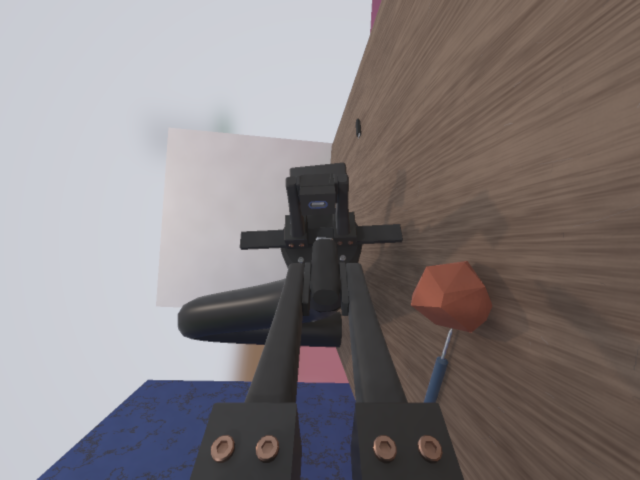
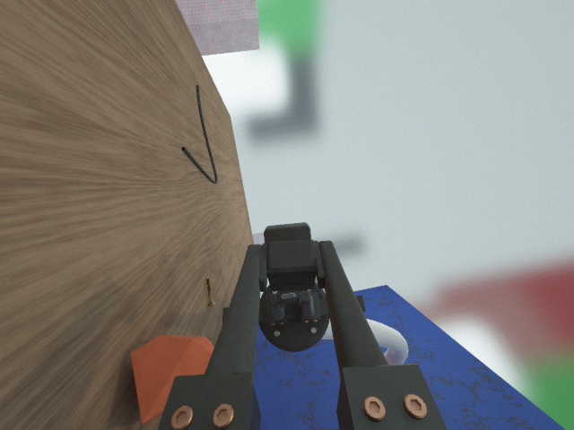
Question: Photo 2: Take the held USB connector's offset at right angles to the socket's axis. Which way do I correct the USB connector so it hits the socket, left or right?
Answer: right
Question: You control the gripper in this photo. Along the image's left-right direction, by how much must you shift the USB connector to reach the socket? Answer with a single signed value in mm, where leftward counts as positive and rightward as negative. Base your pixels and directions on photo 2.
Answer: -3 mm
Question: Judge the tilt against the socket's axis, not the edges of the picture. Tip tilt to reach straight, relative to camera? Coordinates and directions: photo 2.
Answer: 15° away from the camera.
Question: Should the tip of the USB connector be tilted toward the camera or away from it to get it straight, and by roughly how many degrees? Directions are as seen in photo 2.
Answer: Away from the camera, 15°
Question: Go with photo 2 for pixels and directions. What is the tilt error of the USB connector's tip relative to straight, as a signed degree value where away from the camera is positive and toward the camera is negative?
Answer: -15°
